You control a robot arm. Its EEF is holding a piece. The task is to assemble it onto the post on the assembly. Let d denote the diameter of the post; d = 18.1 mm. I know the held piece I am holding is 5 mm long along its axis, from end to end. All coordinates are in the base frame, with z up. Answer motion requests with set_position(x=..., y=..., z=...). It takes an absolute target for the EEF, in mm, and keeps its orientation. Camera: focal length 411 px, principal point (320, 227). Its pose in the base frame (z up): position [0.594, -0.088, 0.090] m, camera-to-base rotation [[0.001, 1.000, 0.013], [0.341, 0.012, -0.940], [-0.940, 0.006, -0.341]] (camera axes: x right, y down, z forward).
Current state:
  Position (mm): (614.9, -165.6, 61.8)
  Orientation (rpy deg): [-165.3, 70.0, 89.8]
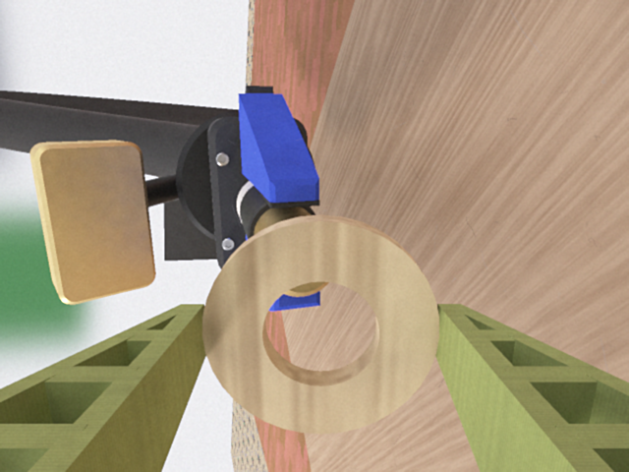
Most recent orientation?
[-165.3, 70.0, 89.8]
